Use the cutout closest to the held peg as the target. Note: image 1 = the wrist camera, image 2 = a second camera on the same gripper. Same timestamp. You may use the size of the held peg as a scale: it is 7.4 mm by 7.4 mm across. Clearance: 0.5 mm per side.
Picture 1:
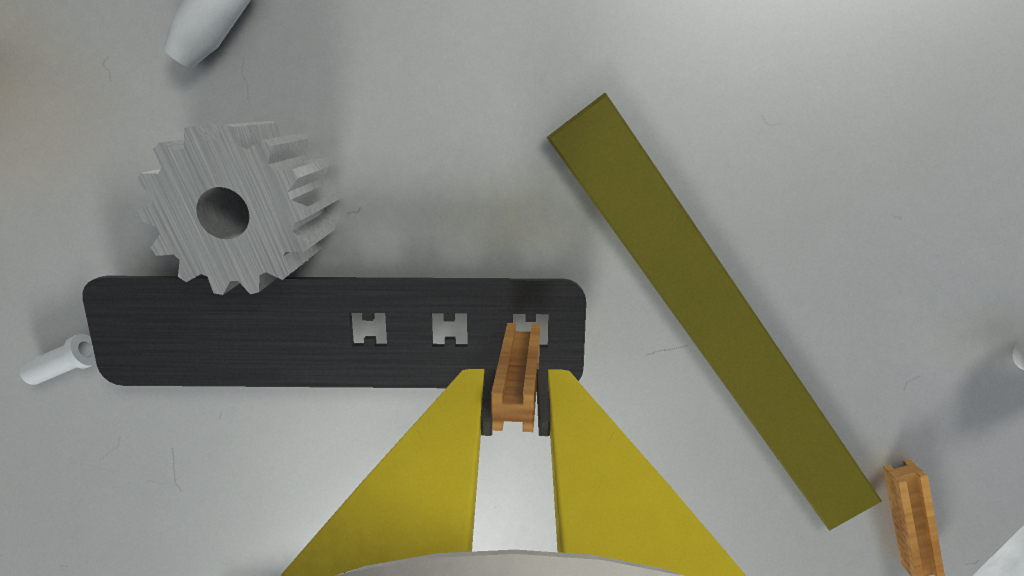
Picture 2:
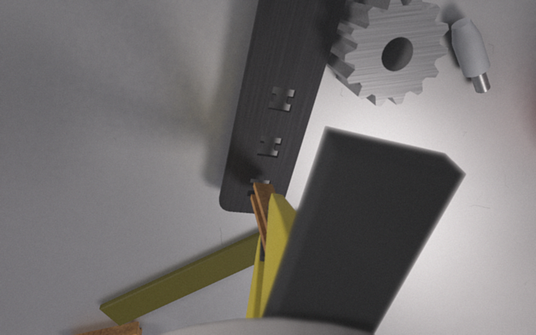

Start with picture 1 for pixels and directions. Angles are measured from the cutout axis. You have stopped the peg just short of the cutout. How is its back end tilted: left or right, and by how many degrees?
Left, 4°

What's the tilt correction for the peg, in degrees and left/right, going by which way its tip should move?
4° left

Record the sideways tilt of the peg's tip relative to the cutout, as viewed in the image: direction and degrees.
Right, 4°

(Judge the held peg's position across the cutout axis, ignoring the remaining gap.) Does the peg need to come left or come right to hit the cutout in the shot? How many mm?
Right, 2 mm
